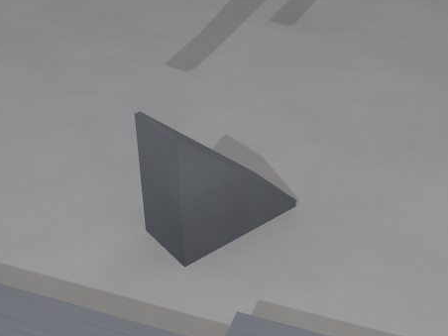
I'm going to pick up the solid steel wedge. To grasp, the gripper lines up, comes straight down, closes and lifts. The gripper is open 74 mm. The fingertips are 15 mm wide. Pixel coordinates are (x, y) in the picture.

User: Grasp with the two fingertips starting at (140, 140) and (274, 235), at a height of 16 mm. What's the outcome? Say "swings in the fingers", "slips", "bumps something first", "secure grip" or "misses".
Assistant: secure grip
